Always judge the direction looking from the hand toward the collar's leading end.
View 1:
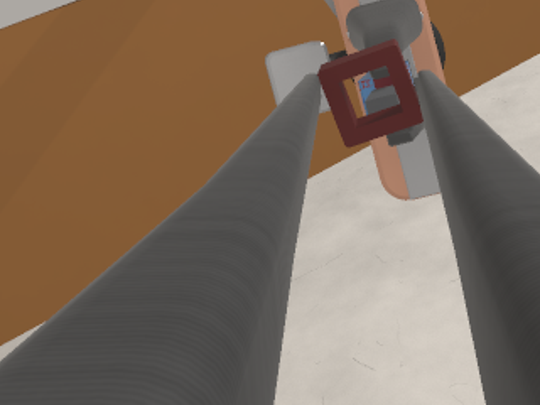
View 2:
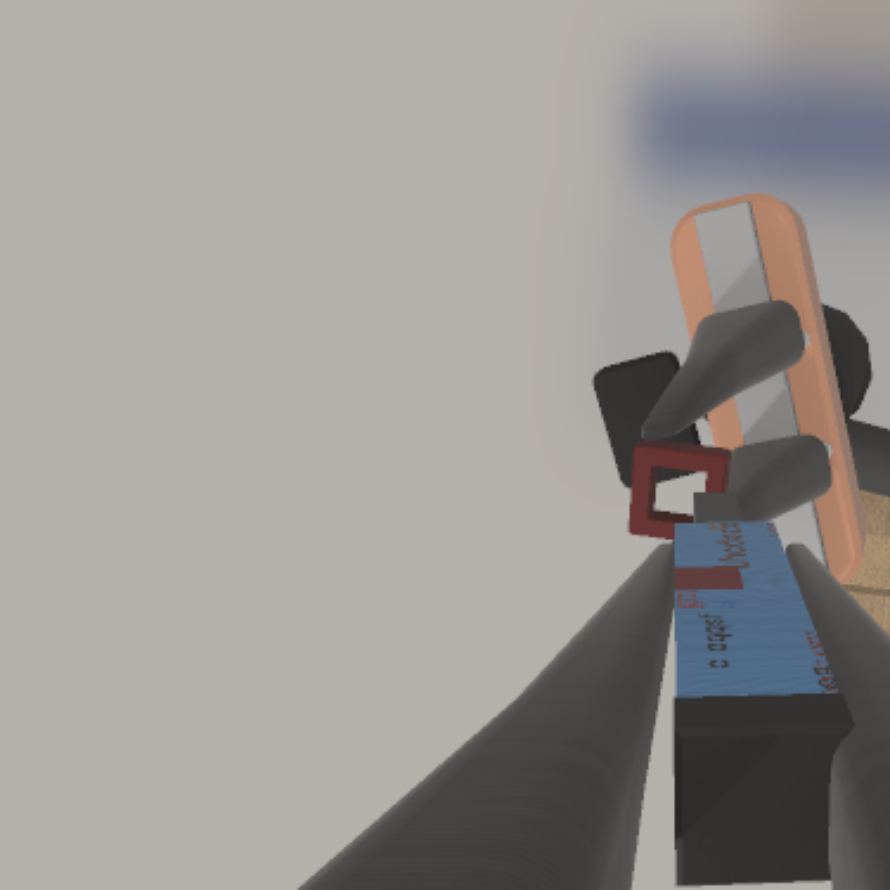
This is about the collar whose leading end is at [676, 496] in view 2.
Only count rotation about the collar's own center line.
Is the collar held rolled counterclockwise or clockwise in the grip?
Counterclockwise
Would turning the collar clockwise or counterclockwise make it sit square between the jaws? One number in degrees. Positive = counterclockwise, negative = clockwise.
-19
